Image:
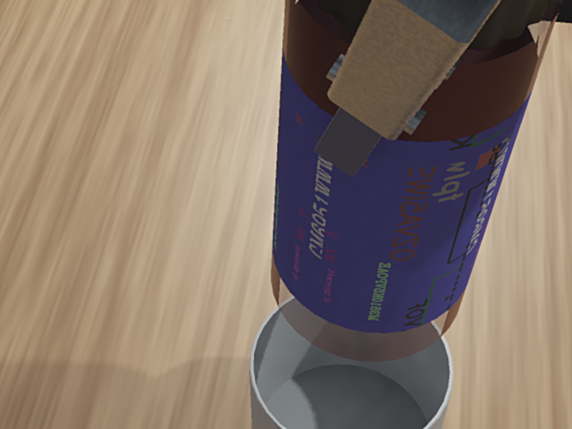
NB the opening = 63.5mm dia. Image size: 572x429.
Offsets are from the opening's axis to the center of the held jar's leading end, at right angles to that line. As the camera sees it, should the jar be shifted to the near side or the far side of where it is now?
the far side

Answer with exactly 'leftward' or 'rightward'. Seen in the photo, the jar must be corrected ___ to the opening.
leftward

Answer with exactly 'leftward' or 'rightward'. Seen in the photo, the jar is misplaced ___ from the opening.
rightward

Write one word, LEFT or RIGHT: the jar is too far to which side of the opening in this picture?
RIGHT

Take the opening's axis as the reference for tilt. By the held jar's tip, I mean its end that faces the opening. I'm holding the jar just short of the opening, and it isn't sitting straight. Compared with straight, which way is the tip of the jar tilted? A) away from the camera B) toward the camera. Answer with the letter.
A

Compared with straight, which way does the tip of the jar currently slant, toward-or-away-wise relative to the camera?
Away from the camera

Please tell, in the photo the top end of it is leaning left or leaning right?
right

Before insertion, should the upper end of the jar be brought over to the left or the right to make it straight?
left

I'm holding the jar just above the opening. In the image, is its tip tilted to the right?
No
